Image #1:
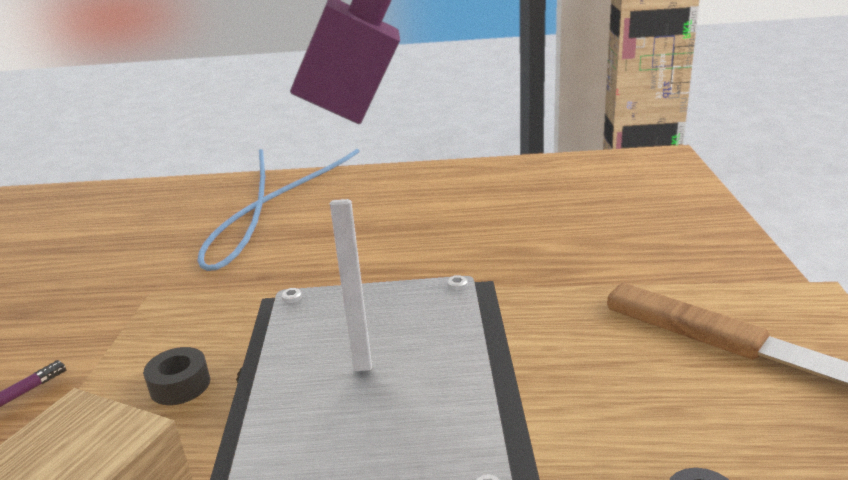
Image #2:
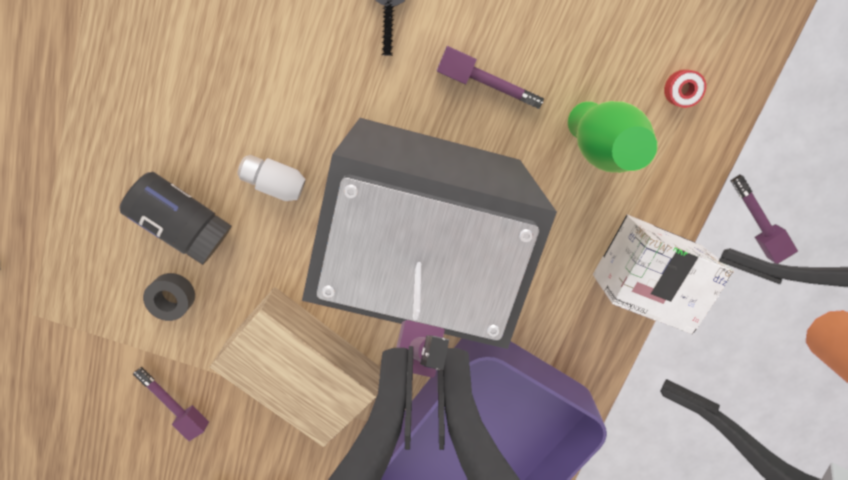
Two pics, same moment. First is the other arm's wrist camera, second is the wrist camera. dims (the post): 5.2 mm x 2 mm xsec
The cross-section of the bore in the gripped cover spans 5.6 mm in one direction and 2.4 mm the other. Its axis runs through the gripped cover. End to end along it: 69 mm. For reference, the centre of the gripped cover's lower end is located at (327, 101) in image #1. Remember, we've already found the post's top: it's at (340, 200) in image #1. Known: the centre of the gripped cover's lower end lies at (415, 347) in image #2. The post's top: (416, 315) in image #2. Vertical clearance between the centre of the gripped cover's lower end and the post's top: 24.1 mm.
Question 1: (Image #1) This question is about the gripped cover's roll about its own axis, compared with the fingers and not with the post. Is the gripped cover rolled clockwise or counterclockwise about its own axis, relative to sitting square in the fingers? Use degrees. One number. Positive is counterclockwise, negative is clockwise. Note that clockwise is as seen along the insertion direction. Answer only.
-12
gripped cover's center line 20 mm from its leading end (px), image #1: (364, 16)
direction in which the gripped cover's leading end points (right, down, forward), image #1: [-0.44, 0.81, 0.39]
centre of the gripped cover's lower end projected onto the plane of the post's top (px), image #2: (416, 315)
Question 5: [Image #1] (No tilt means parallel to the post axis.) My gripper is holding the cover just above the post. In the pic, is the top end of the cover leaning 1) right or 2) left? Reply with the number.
1
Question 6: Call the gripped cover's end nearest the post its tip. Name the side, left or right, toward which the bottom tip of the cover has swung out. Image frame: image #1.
left
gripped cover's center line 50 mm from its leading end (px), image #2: (429, 351)
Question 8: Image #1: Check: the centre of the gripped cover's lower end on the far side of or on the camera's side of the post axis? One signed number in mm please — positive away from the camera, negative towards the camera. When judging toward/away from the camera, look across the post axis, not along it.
0.0
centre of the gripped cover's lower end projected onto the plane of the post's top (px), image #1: (340, 200)
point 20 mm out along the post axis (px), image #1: (329, 119)
